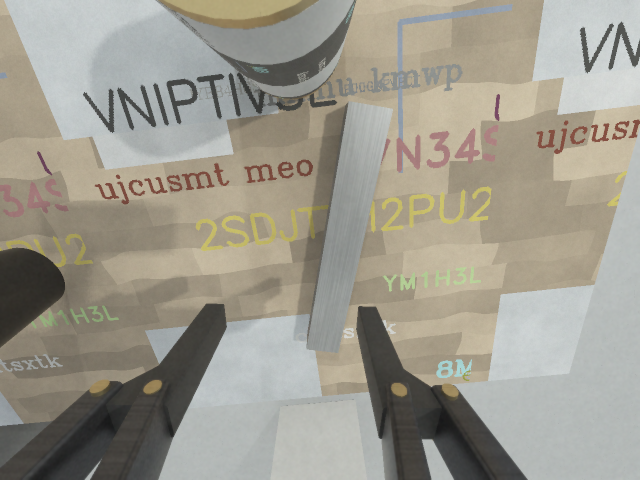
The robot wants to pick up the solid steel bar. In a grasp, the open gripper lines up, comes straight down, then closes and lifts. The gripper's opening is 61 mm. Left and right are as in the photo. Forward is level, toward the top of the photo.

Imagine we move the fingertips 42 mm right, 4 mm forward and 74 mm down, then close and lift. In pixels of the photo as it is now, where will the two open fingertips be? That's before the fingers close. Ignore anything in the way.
(317, 247) and (401, 249)

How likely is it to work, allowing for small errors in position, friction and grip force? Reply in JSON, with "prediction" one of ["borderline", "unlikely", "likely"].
{"prediction": "likely"}
